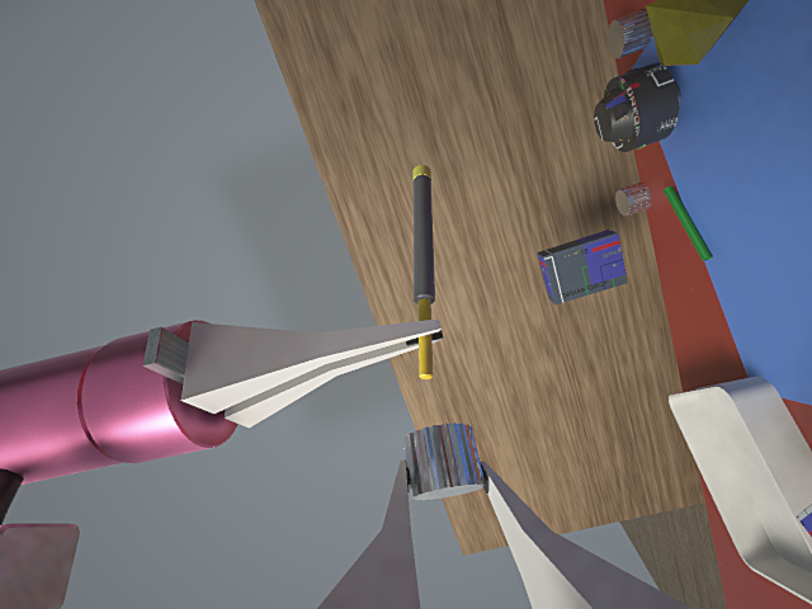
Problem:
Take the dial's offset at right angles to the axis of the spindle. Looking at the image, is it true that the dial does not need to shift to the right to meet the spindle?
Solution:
Yes

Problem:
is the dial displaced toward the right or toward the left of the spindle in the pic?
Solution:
toward the right

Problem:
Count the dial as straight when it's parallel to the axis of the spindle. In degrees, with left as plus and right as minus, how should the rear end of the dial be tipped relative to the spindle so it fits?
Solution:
+9°

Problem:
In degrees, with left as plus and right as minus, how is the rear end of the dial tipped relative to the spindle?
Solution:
-9°

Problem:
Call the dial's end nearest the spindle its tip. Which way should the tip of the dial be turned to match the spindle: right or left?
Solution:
Right

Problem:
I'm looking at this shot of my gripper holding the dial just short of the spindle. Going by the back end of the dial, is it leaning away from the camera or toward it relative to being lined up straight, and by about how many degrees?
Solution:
Toward the camera, 3°

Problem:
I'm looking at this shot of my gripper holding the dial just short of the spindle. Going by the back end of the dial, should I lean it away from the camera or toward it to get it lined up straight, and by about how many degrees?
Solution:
Away from the camera, 3°

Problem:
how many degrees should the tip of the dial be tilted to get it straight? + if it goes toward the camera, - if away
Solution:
+3°
